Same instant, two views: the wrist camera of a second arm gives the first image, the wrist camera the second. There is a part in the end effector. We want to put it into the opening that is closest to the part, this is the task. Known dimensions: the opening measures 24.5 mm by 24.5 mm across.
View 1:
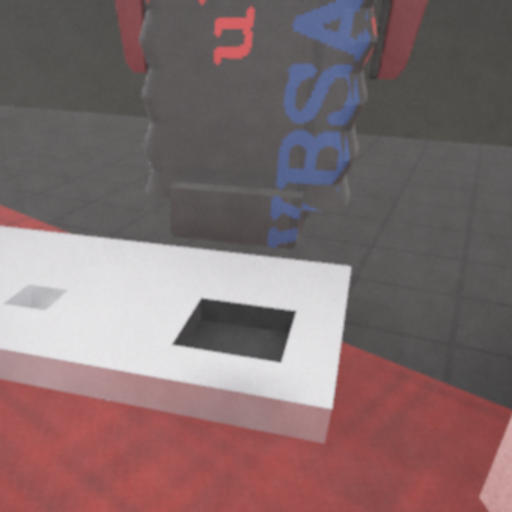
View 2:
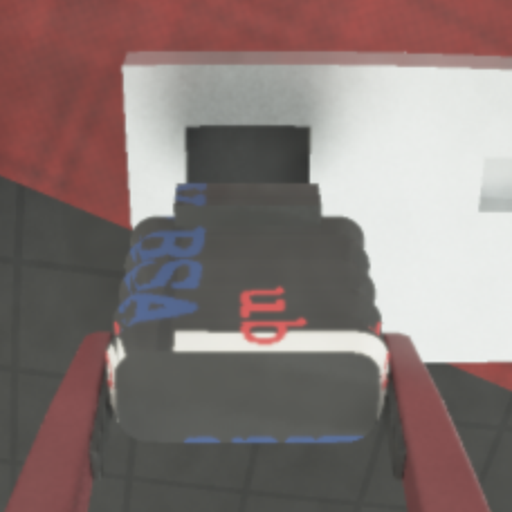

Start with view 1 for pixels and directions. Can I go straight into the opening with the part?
Yes. It's lined up and straight, so guide it straight in.
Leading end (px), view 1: (244, 223)
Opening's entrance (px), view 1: (237, 327)
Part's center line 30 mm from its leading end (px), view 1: (255, 52)
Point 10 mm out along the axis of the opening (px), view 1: (239, 287)
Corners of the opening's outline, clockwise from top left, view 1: (201, 297), (296, 310), (281, 363), (170, 345)
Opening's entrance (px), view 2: (247, 182)
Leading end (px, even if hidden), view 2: (247, 242)
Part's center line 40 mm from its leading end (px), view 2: (247, 377)
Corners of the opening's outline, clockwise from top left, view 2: (183, 125), (311, 125), (307, 237), (187, 237)
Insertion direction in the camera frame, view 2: [0.00, -0.53, 0.85]
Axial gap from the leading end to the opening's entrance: 24 mm
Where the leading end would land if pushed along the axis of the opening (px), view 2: (247, 182)
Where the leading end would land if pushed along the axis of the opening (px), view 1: (237, 327)
